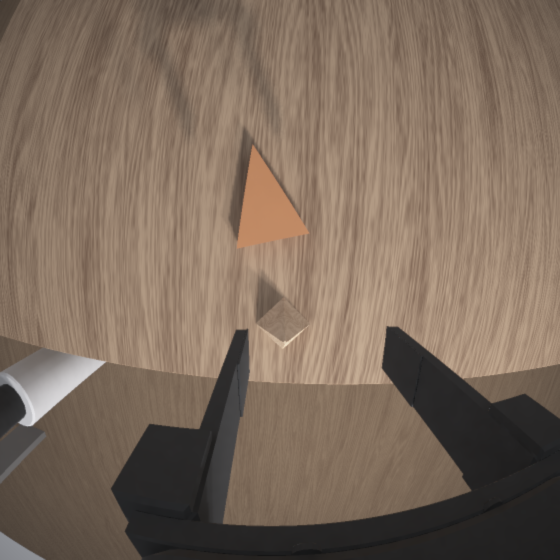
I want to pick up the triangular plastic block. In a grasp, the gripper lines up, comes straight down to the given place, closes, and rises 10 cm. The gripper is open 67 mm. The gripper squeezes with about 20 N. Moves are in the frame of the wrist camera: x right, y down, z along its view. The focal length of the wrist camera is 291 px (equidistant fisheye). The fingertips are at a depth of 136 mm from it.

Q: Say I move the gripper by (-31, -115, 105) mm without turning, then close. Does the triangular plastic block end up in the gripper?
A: Yes
